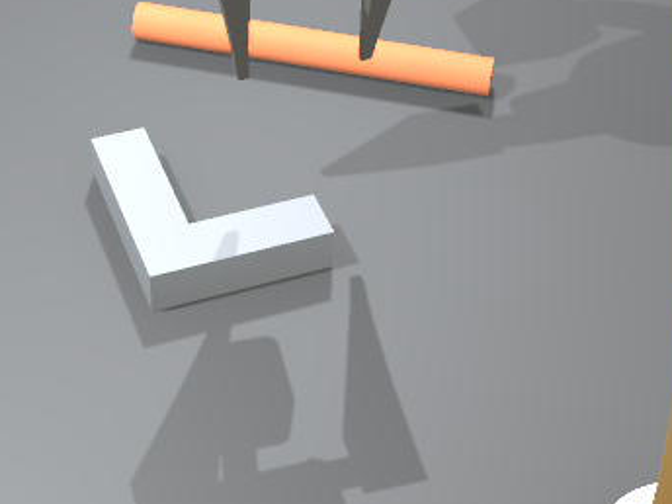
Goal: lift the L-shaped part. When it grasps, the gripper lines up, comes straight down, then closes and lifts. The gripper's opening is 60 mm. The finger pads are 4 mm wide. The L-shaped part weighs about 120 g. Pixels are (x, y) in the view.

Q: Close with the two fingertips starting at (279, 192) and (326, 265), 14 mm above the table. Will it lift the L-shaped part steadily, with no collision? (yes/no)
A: yes
